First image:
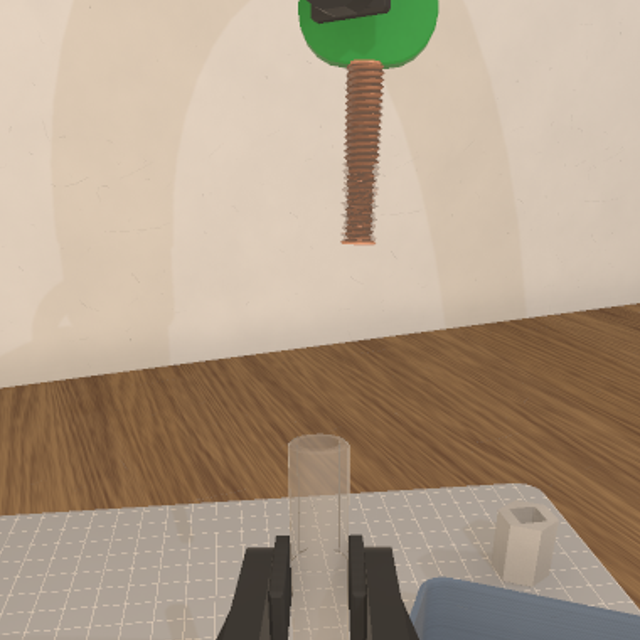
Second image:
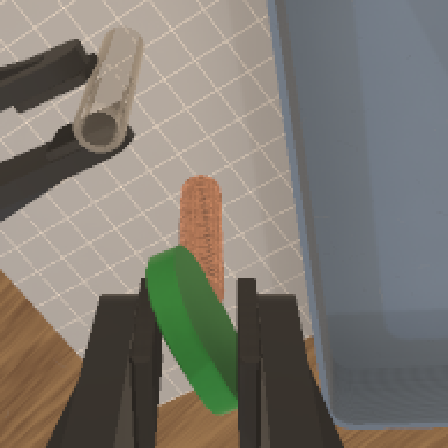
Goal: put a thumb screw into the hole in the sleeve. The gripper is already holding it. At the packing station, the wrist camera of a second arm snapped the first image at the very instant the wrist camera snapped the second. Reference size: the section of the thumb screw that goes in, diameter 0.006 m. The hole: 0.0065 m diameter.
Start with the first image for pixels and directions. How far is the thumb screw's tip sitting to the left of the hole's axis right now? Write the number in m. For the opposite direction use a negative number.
-0.006
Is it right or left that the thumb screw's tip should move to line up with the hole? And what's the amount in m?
0.006 m left
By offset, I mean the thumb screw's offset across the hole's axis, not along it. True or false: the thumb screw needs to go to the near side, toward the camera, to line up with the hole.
True
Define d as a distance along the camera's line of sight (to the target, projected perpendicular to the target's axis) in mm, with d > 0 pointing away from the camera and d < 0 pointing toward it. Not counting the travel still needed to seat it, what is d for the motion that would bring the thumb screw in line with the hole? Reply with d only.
-17
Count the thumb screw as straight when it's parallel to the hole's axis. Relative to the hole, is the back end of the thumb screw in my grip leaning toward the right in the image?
Yes
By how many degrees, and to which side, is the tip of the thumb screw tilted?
2° to the left
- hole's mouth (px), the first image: (318, 442)
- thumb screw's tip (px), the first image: (358, 244)
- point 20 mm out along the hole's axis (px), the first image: (316, 309)
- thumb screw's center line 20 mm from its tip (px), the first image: (363, 108)
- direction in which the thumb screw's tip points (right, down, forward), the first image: [-0.03, 0.95, 0.31]
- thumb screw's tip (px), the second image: (200, 192)
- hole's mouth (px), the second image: (99, 129)
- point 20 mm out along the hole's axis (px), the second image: (84, 179)
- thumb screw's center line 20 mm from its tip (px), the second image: (200, 267)
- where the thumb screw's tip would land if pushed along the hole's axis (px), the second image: (203, 119)
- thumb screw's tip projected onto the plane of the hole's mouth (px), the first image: (357, 412)
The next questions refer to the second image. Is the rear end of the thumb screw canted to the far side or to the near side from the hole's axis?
far side
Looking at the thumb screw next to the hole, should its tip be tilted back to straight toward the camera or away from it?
Its tip should be tilted back away from the camera.
